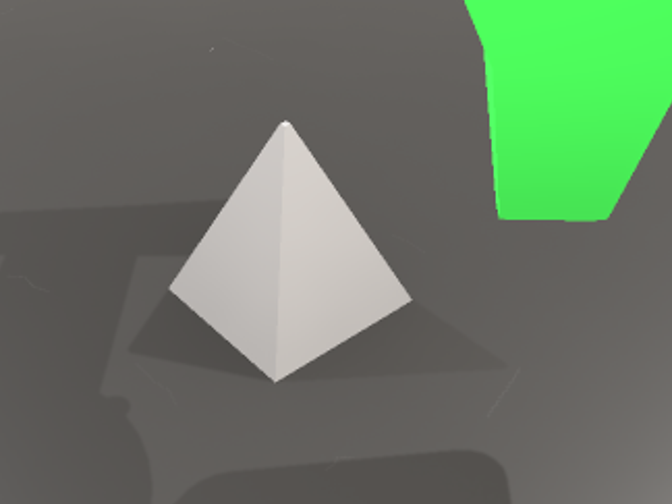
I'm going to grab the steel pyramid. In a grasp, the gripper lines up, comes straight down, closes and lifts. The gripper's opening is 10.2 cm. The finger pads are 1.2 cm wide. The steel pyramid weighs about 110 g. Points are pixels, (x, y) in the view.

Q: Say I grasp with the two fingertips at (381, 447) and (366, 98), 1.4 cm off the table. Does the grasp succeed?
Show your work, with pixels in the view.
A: Way in: clear.
The fingers overlap it by 0.9 cm from their tips.
They meet a corner or a slope.
That's too steep for friction to hold.
Answer: No
